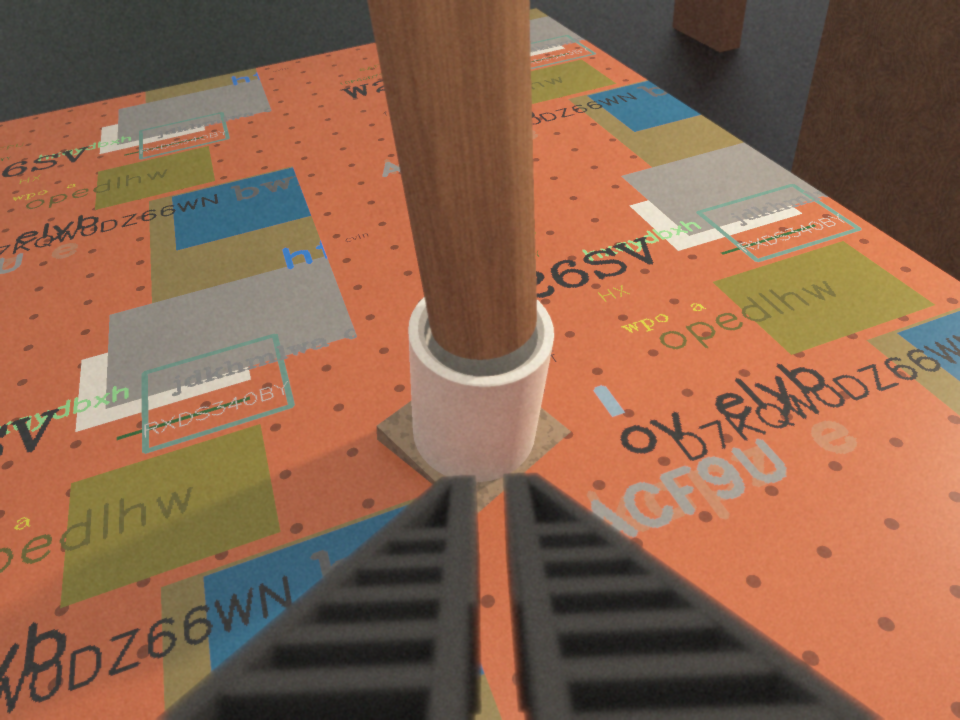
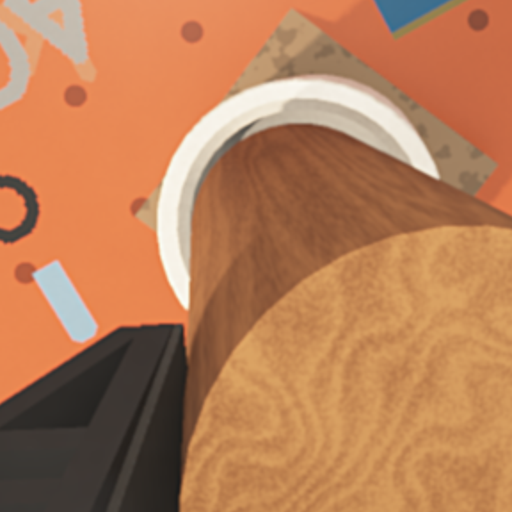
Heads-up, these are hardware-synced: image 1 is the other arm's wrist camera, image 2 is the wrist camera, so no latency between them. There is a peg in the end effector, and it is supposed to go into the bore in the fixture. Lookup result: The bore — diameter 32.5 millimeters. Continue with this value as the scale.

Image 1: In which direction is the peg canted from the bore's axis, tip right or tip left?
Right
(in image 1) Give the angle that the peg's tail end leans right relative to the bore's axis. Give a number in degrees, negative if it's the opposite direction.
-7
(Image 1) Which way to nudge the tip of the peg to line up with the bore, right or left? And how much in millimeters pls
Left, 0.3 mm
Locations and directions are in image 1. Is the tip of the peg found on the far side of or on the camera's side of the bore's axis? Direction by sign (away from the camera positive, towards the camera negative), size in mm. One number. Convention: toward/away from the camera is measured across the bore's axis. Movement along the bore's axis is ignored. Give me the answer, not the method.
+0.5
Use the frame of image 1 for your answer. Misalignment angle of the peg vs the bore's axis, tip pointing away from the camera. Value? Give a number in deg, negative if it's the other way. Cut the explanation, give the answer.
-1
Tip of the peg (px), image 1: (483, 319)
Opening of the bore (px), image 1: (481, 327)
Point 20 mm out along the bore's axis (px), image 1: (485, 276)
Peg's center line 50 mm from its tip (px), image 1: (466, 166)
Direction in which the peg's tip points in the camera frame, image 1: [0.08, 0.65, 0.75]
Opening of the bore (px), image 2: (302, 223)
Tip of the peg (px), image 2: (299, 230)
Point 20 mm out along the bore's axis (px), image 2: (294, 242)
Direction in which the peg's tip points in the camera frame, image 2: [-0.15, -0.02, 0.99]
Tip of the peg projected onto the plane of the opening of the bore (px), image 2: (300, 227)
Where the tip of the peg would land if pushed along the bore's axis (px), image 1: (482, 326)
